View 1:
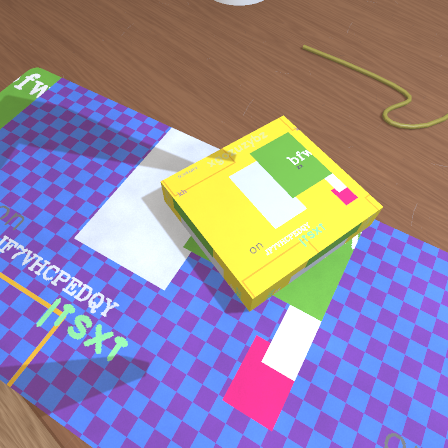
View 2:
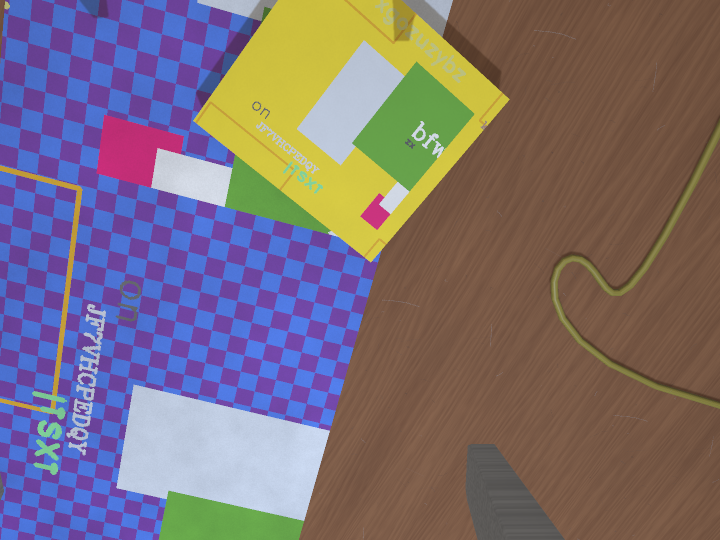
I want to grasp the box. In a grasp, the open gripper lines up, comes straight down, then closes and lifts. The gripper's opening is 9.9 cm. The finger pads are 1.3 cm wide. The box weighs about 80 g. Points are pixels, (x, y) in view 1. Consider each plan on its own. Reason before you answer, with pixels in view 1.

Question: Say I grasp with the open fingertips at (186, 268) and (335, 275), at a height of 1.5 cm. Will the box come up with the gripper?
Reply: Way in: clear.
The fingers overlap it by 1.0 cm from their tips.
They meet a corner or a slope.
That's too steep for friction to hold.
Answer: No.

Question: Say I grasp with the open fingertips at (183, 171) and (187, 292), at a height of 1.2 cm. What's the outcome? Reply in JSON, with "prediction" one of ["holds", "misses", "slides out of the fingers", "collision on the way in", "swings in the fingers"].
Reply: Way in: clear.
The fingers overlap it by 1.3 cm from their tips.
They meet a corner or a slope.
That's too steep for friction to hold.
Answer: {"prediction": "slides out of the fingers"}
